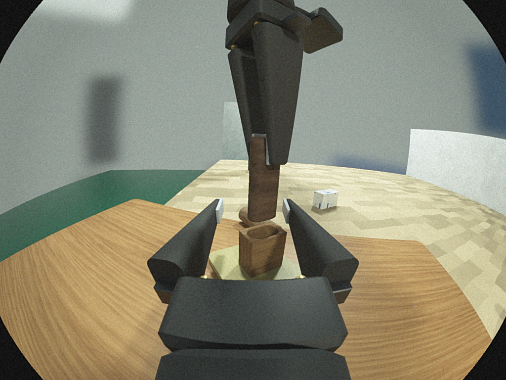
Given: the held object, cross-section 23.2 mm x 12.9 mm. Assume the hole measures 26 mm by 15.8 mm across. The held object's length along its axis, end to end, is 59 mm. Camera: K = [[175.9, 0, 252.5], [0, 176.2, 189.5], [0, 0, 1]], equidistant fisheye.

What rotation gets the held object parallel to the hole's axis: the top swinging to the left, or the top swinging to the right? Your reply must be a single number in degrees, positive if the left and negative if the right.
0.0
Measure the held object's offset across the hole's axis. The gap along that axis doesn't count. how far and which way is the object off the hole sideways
1.9 mm left
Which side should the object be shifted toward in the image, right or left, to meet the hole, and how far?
Right, 1.9 mm
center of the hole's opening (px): (263, 231)
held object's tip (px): (261, 217)
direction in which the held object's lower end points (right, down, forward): [-0.05, 0.96, 0.27]
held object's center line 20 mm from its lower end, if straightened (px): (263, 192)
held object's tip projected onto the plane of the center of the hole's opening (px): (260, 229)
